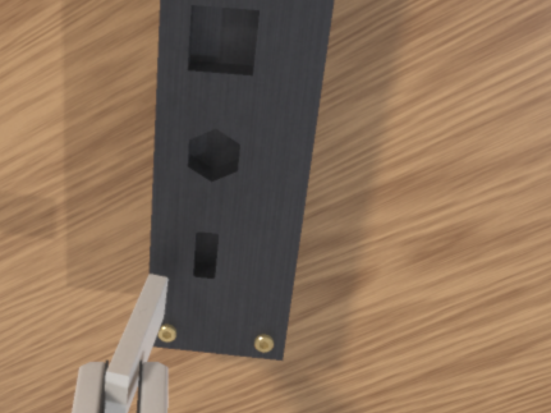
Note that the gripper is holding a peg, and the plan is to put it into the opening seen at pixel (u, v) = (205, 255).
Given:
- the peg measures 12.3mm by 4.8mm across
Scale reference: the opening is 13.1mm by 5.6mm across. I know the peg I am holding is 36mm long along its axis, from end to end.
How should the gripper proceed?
Swing the peg's rear end 6° right, pivoting on its leading end. Turn it 3° counterclockwise, as seen from its rear end. Shift the peg 10 mm right and 10 mm towards the camera. Then slide it straight in.

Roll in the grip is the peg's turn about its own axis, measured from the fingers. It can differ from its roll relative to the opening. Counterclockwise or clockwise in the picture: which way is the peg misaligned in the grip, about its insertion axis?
clockwise

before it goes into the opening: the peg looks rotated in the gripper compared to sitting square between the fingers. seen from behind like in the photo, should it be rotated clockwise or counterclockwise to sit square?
counterclockwise

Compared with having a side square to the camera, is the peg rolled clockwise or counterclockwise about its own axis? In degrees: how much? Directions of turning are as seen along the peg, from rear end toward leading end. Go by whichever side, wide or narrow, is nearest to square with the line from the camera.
counterclockwise, 13°
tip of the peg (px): (156, 296)
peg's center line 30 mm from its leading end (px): (123, 377)
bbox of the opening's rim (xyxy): [192, 231, 219, 279]
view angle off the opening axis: 32°
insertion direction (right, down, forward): [0.10, -0.45, 0.88]
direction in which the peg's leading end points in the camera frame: [0.21, -0.46, 0.86]
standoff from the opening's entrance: 6 mm
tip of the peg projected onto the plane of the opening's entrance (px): (159, 281)
